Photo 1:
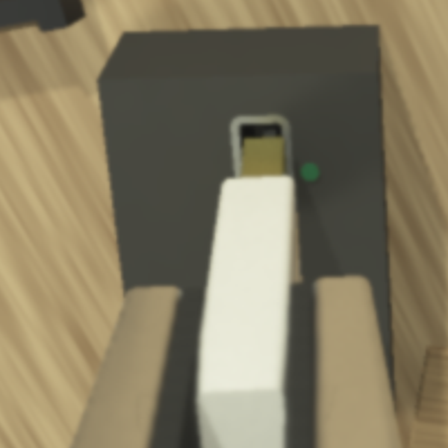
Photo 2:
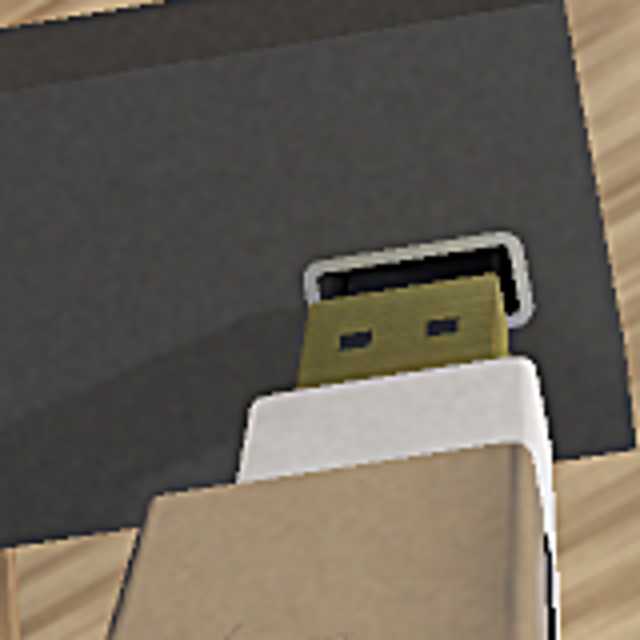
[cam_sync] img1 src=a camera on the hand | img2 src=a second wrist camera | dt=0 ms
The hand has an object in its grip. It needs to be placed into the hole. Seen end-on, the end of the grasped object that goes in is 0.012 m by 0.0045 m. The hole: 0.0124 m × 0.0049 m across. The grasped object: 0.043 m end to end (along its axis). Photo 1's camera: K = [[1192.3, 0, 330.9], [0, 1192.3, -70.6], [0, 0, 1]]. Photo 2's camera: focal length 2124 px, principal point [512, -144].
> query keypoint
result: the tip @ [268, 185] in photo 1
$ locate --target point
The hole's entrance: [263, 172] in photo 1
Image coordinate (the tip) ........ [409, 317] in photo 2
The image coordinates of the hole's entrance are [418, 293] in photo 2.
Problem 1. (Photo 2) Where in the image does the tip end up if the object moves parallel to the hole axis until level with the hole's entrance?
[410, 304]
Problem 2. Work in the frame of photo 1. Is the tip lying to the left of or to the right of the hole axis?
Right
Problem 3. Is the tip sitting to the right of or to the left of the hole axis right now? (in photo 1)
Right
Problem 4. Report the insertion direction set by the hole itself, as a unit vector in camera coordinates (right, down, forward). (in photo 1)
[0.05, -0.31, 0.95]
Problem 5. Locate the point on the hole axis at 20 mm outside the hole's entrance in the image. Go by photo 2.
[404, 460]
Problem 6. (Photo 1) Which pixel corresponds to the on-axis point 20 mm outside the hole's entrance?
[242, 276]
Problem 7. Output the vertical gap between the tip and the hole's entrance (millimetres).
1.8
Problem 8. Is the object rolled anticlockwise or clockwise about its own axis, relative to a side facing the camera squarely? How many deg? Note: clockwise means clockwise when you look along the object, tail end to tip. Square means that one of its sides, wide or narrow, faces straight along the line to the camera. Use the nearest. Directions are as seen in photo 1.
8° anticlockwise
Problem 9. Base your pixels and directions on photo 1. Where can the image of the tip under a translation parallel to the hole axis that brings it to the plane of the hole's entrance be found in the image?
[269, 177]
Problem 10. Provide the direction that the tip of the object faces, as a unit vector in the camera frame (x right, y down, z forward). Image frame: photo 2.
[-0.01, -0.31, 0.95]
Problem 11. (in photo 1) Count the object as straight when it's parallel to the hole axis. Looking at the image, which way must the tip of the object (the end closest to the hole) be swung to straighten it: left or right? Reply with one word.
right
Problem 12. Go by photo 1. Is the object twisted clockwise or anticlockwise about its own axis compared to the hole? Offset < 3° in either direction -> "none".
none
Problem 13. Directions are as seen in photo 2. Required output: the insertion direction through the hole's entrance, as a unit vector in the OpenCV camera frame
[0.00, -0.25, 0.97]
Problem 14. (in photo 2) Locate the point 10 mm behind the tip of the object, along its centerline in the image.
[403, 406]
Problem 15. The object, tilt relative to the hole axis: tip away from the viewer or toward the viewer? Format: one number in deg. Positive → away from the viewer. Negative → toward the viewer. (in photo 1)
1
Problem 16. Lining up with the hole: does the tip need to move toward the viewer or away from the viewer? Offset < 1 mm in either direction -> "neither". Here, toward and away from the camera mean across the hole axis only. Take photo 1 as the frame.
neither
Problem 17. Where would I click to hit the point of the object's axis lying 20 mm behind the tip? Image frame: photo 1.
[260, 292]
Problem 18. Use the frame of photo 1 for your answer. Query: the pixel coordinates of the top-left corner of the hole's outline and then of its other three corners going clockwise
[238, 123], [281, 122], [288, 219], [246, 220]
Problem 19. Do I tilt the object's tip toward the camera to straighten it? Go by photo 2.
No.
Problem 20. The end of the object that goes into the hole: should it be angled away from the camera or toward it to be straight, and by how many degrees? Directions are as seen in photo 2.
Away from the camera, 3°
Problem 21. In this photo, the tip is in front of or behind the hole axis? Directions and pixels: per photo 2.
Behind
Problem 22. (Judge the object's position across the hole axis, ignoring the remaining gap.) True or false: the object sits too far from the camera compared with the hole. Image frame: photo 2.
True
